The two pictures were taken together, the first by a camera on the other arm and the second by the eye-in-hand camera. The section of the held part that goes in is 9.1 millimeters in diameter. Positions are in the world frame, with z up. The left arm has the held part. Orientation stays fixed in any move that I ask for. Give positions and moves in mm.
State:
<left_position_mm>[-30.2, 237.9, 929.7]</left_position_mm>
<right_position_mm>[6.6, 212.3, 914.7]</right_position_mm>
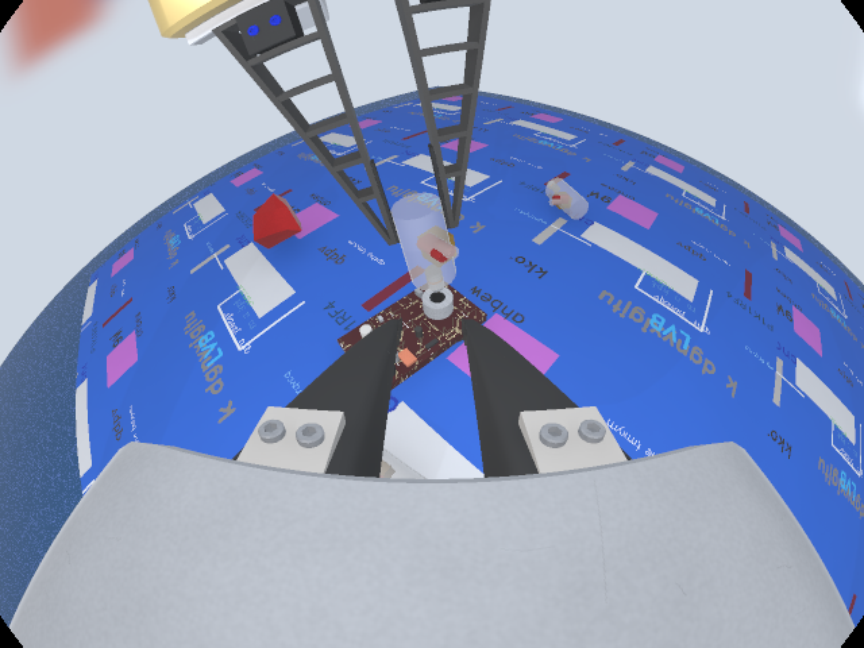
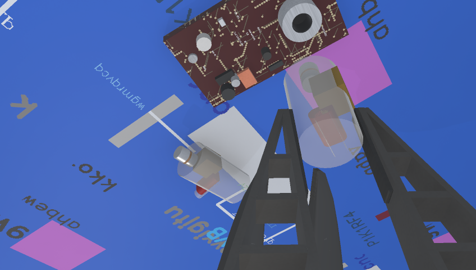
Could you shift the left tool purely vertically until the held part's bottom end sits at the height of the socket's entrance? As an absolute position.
[-30.2, 237.9, 906.9]

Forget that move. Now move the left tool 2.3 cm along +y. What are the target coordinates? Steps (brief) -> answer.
Now at [-30.2, 237.9, 929.7]
Move by [0.0, 23.0, 0.0]
x: -30.2 + 0.0 = -30.2
y: 237.9 + 23.0 = 260.9
z: 929.7 + 0.0 = 929.7
So: [-30.2, 260.9, 929.7]
